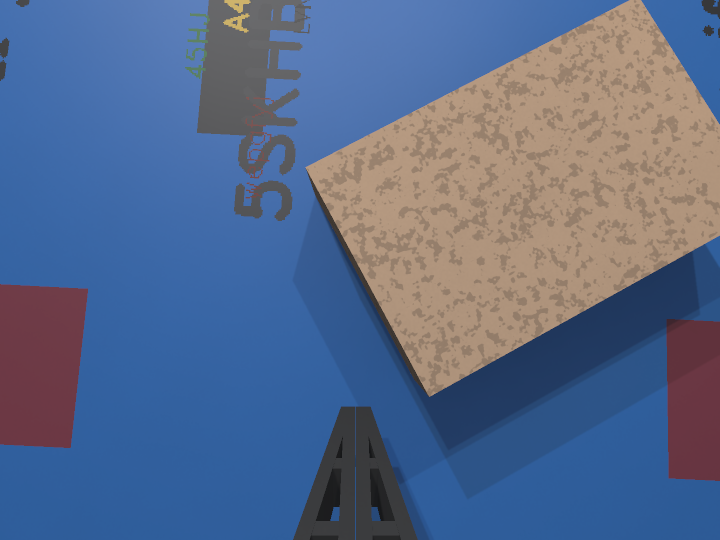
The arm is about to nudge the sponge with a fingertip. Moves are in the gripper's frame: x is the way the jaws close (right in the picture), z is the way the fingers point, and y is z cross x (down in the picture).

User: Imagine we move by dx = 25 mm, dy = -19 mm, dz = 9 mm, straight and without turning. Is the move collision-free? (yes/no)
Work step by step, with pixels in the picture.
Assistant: Path of the gripper's tip: [355, 420] to [445, 343]
Height above the table: 16 mm to 16 mm
After 16 mm, a finger hits the sponge at [413, 369].
Answer: no

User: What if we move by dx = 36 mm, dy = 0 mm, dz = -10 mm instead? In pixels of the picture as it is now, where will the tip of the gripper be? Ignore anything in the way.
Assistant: [495, 446]

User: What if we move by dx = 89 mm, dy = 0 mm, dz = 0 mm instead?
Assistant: [672, 420]

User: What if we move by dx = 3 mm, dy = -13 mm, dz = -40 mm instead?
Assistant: [371, 507]

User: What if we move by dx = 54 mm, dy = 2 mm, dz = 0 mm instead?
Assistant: [546, 425]

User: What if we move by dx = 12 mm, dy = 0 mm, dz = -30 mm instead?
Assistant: [411, 513]
